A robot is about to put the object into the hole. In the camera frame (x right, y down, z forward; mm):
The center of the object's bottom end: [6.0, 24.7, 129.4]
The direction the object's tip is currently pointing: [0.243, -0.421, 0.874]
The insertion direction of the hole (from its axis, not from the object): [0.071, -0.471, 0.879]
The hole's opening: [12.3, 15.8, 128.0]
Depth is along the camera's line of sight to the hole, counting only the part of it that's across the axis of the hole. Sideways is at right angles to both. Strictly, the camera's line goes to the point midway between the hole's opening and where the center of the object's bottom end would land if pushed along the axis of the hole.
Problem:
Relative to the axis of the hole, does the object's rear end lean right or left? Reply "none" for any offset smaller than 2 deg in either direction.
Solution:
Left
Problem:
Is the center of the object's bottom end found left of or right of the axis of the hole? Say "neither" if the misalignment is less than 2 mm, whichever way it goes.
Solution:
Left
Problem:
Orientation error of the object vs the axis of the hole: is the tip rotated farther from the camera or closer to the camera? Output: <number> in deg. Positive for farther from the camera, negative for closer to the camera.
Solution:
3
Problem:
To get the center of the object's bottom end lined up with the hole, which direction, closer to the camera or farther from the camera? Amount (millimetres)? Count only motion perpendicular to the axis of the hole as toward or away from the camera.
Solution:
Closer, 8.3 mm
